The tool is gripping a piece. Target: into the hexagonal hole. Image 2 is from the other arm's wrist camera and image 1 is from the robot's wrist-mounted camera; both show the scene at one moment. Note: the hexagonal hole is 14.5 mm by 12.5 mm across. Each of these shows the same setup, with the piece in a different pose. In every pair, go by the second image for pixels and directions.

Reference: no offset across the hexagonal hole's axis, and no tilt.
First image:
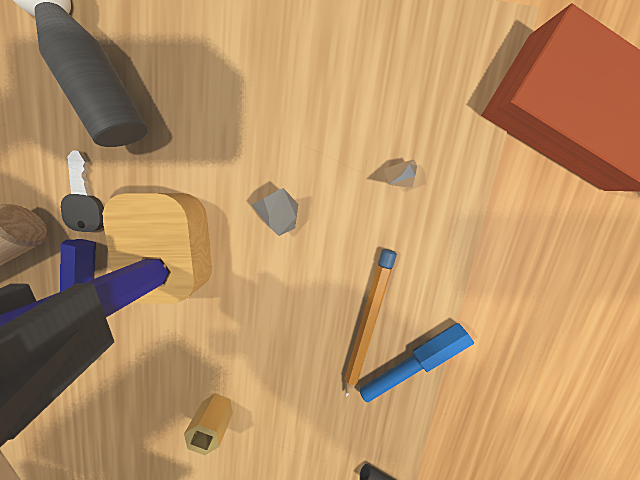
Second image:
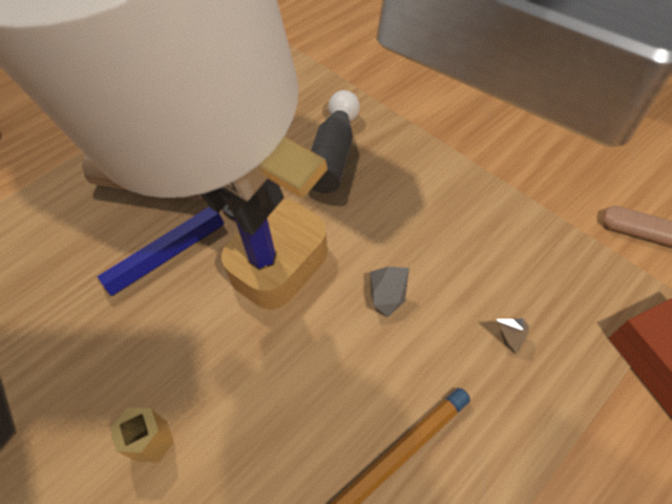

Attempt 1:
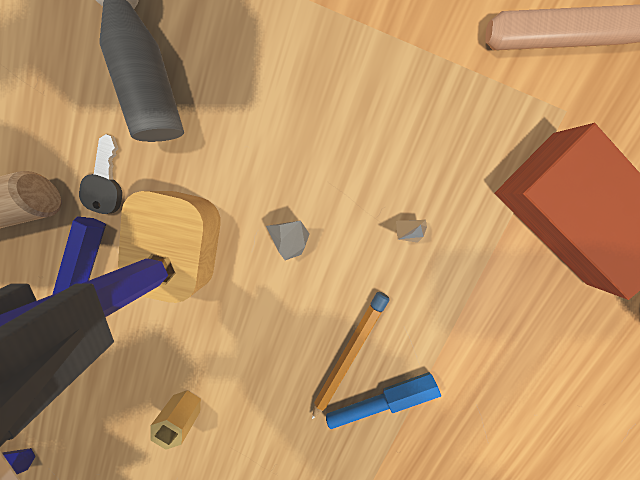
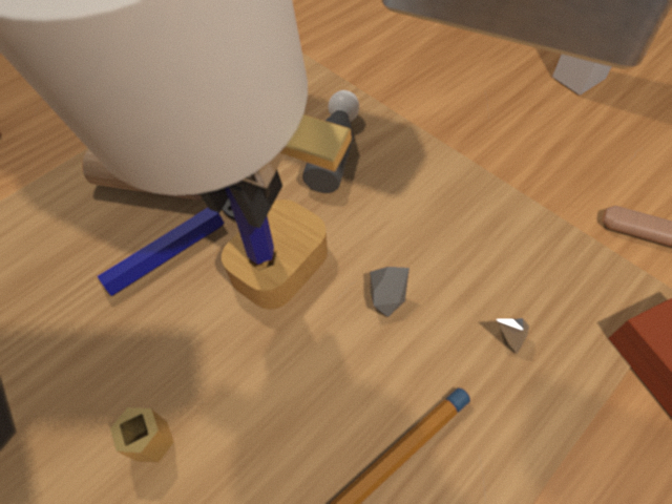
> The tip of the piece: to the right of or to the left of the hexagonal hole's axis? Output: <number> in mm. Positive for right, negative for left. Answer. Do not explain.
0.0

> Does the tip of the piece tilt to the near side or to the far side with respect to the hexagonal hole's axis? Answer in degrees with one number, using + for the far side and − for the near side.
0

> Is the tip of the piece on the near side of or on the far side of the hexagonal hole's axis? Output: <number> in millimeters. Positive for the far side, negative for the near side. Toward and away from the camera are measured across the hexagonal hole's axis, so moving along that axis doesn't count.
0.0

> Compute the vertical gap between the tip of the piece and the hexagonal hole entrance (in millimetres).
4.0

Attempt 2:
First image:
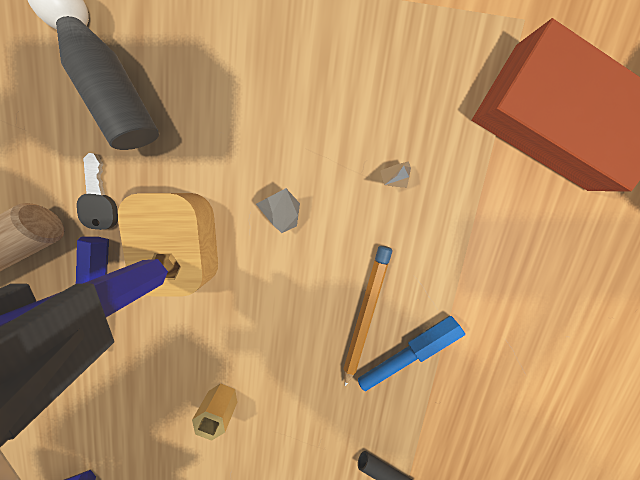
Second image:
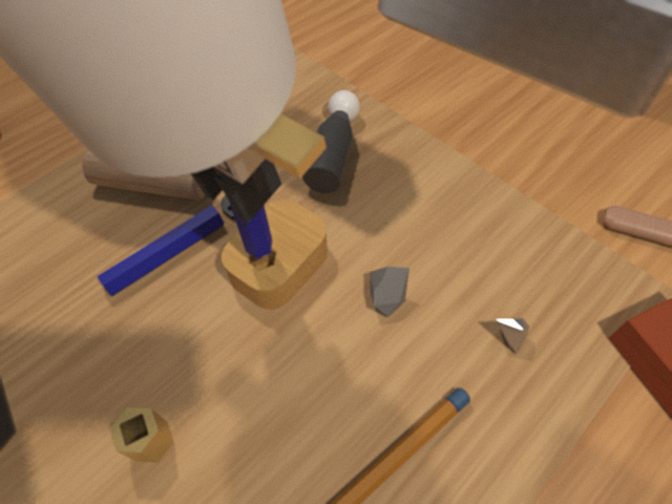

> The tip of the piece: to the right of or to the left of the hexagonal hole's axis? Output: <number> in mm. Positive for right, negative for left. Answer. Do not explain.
0.0

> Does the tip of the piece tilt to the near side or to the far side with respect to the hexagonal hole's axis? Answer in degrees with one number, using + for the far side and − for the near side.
0

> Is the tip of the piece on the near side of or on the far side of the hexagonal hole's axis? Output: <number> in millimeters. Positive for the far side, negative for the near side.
0.1

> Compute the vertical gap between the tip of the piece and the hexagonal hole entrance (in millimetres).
9.0
